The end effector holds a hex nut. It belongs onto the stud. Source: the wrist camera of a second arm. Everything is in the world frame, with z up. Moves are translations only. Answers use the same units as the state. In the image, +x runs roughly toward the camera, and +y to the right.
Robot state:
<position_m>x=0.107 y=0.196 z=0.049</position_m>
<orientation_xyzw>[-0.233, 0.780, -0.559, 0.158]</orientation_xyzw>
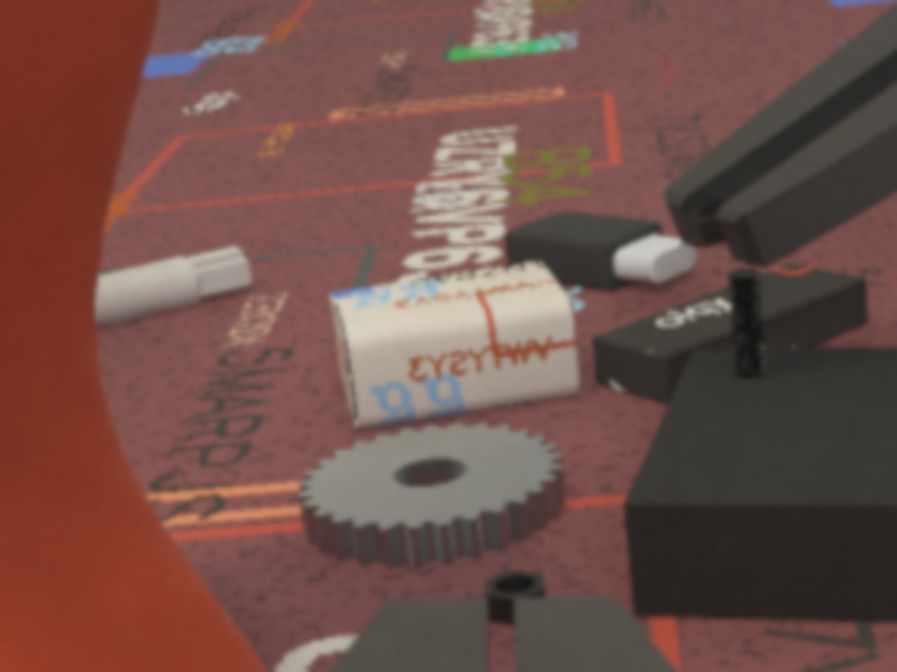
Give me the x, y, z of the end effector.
x=0.107 y=0.196 z=0.049
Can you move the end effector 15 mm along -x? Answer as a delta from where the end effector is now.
x=-0.015 y=0.000 z=0.000
